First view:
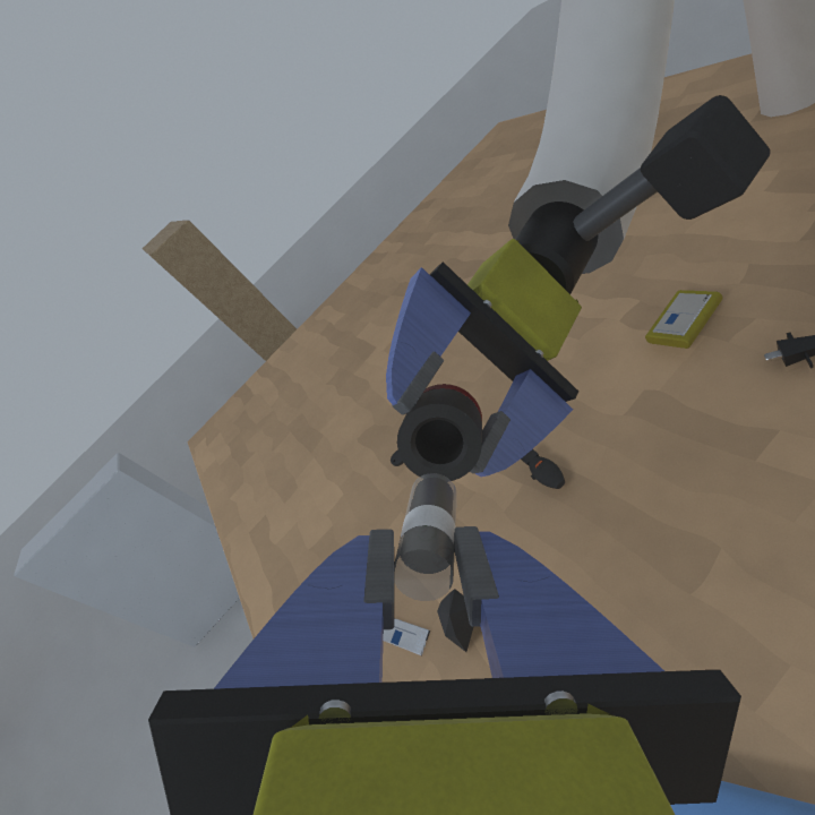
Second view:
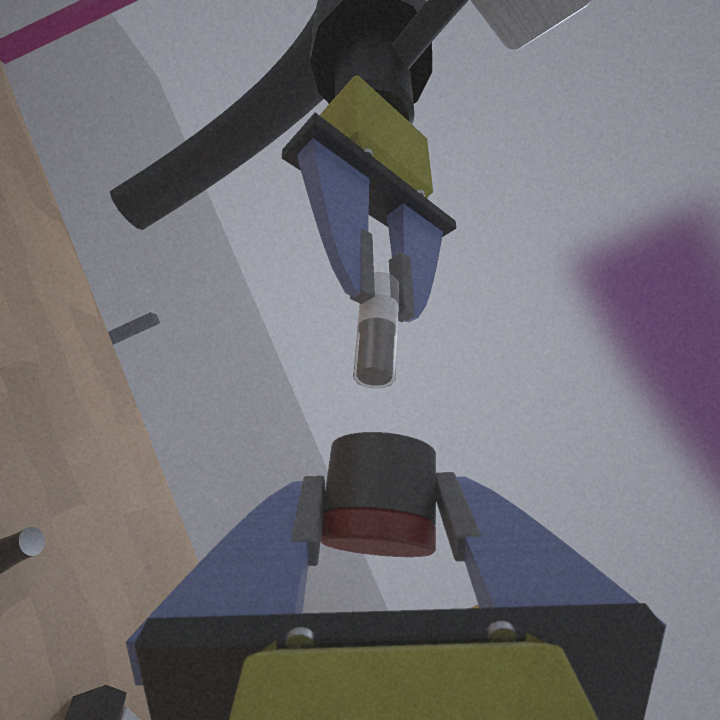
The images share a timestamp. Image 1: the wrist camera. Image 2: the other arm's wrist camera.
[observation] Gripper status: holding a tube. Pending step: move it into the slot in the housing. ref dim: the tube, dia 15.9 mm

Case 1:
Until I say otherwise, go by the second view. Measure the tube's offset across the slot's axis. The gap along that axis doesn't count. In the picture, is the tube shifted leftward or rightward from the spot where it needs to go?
It's shifted leftward.
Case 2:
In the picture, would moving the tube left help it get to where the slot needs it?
No
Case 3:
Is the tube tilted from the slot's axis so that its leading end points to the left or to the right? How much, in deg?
right, 1.2 degrees
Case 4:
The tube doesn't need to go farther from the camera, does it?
No, it doesn't.
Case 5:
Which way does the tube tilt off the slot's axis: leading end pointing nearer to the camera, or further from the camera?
further
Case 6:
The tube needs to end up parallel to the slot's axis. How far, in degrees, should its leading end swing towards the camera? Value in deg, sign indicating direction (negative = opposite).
1.8
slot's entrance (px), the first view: (438, 444)
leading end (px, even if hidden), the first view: (434, 492)
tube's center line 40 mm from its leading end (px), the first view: (424, 564)
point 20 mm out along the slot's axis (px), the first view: (433, 465)
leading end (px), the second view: (374, 380)
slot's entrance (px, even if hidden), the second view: (383, 451)
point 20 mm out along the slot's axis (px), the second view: (386, 396)
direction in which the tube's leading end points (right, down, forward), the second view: [-0.07, 0.87, -0.49]
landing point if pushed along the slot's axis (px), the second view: (367, 454)
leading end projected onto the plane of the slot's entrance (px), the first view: (441, 458)
